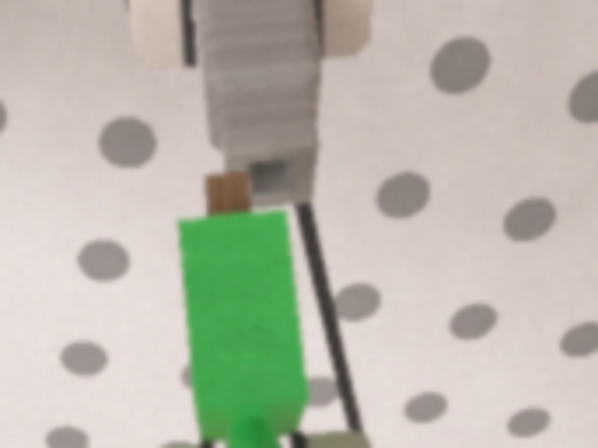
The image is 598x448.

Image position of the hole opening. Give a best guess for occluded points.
(271, 180)

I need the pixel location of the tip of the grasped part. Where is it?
(226, 189)

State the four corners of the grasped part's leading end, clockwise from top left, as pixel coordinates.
(204, 174), (246, 170), (245, 203), (207, 206)

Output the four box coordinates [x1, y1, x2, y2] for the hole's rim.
[250, 160, 292, 199]

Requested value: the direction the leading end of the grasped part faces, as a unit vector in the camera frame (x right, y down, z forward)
[-0.09, -0.97, 0.22]

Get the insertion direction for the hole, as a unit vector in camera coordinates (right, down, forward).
[-0.09, -0.96, 0.27]

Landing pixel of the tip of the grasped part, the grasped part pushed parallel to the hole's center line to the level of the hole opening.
(220, 135)

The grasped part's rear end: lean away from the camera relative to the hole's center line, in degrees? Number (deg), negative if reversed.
3

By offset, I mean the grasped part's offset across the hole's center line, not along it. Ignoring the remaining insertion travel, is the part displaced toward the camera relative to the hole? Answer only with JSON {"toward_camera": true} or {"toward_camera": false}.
{"toward_camera": true}

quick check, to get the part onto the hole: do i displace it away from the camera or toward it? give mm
away from the camera, 12 mm

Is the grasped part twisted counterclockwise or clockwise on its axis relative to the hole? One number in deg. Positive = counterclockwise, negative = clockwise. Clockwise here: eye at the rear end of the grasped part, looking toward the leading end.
-1
